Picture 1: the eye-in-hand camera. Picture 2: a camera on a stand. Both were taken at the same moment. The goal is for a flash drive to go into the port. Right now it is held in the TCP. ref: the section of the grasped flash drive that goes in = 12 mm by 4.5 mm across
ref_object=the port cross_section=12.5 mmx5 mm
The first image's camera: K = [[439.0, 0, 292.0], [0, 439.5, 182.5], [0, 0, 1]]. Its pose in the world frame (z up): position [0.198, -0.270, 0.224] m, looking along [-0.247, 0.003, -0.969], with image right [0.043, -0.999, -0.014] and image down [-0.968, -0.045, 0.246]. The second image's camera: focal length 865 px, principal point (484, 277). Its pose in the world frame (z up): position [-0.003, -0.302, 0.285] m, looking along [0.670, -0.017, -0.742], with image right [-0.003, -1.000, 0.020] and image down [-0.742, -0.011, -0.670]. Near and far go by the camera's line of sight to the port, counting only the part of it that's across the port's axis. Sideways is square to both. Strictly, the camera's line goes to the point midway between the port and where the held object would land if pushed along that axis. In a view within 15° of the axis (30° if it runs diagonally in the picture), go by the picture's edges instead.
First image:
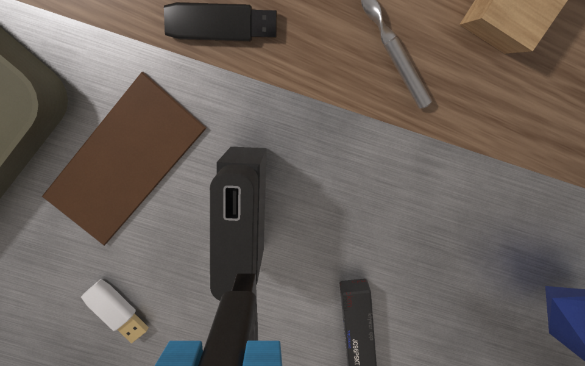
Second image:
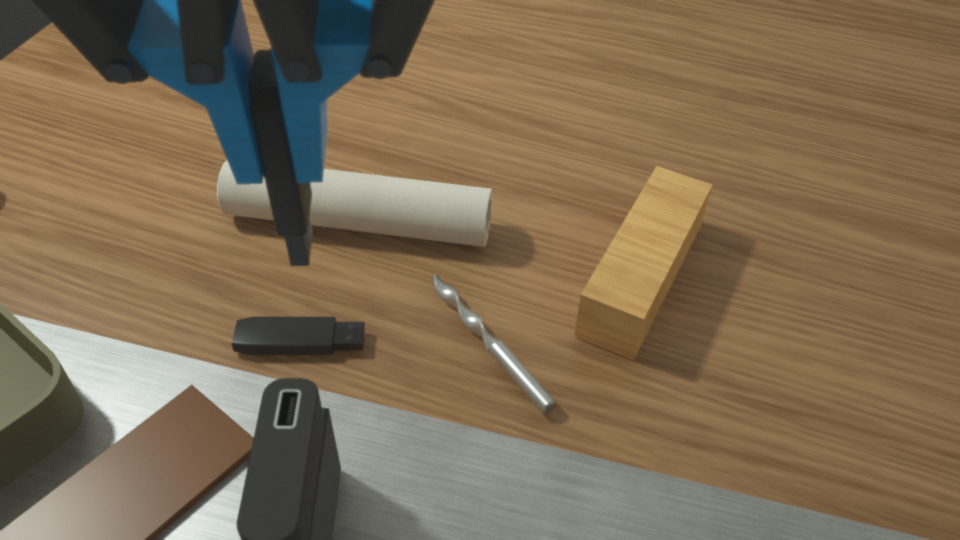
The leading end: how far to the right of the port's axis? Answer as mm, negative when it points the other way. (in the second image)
13.3
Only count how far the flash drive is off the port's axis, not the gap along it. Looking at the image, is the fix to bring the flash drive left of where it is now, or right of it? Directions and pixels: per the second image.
The fix is to bring it left.
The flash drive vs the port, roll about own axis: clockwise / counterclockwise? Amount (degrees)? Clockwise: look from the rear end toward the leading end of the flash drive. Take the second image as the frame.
3° counterclockwise
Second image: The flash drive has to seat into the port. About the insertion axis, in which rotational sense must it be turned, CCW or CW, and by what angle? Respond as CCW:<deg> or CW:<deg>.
CW:3
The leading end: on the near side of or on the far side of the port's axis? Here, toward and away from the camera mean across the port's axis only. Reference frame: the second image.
near side
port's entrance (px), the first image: (231, 203)
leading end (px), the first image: (247, 296)
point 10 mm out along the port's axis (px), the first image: (227, 211)
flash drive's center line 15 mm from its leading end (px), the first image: (238, 333)
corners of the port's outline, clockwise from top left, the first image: (225, 187), (238, 188), (238, 218), (225, 218)
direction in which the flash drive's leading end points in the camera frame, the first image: [0.01, -0.25, 0.97]
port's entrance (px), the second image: (287, 408)
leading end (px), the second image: (301, 248)
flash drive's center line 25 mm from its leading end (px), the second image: (286, 171)
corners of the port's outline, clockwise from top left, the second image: (282, 391), (298, 391), (292, 426), (276, 426)
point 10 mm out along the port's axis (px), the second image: (282, 390)
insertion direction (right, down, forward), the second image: [-0.02, 0.67, 0.74]
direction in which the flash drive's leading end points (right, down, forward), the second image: [-0.02, 0.67, 0.74]
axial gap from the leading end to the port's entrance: 71.6 mm
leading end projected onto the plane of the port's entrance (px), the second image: (333, 410)
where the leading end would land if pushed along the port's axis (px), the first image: (267, 206)
